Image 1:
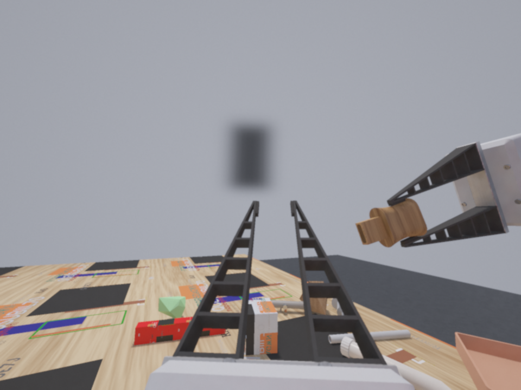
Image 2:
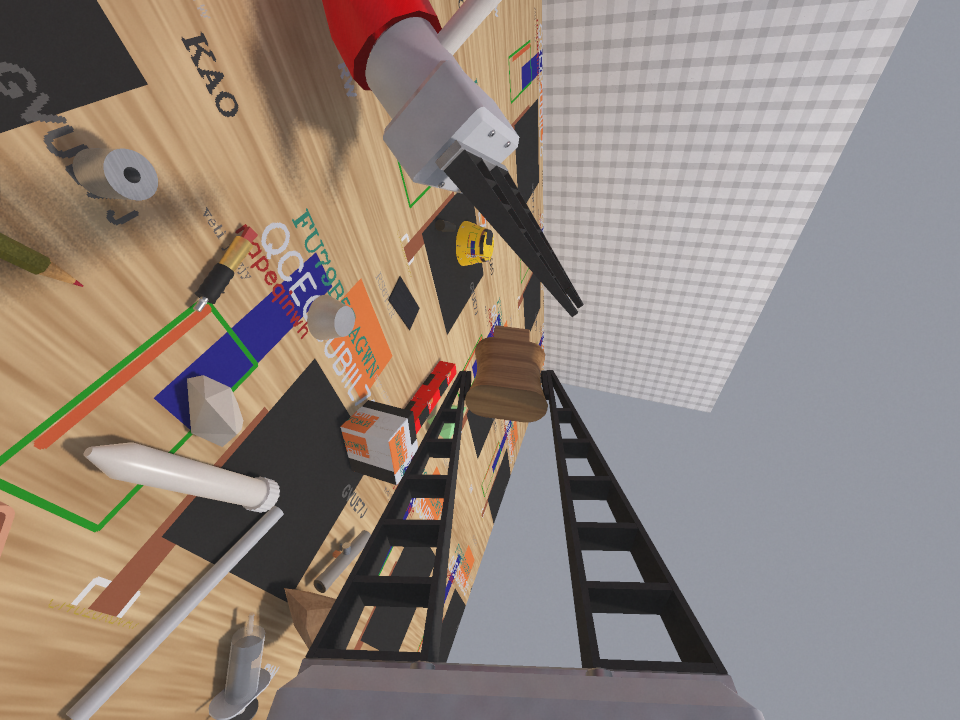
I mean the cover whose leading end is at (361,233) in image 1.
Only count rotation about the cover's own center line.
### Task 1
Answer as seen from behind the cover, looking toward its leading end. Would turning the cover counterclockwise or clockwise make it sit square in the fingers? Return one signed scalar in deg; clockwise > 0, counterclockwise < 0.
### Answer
-8
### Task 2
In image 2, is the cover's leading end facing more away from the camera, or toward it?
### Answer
Away
